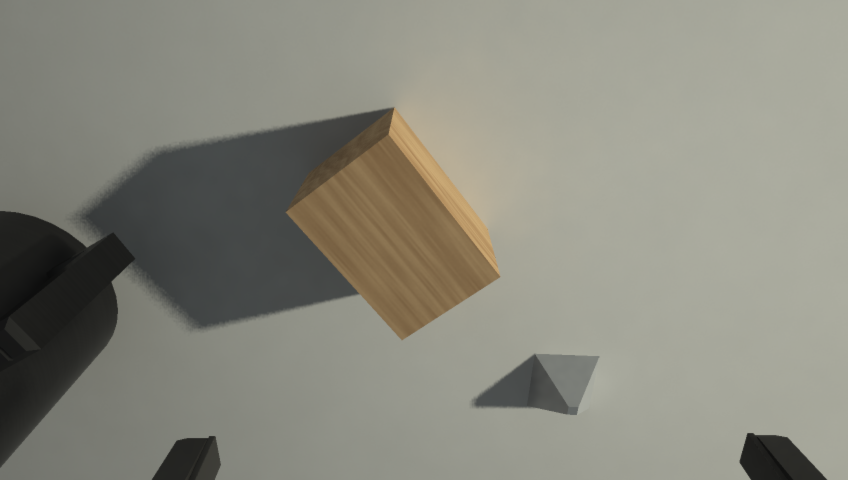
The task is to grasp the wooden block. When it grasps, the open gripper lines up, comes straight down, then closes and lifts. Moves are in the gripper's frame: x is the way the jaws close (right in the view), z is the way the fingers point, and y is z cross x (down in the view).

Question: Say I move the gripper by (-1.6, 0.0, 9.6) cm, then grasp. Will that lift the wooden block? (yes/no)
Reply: yes

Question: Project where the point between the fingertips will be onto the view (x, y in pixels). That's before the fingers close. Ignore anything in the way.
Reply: (403, 233)

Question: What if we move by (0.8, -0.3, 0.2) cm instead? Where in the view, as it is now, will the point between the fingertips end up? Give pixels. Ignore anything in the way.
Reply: (526, 427)

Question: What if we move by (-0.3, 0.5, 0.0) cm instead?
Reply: (462, 468)

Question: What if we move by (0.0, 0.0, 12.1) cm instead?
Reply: (450, 206)

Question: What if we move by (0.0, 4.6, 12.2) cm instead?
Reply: (448, 313)

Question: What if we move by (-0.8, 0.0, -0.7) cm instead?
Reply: (438, 477)

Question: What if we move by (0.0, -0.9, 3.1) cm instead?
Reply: (469, 313)

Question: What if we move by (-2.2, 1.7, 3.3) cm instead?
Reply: (374, 400)
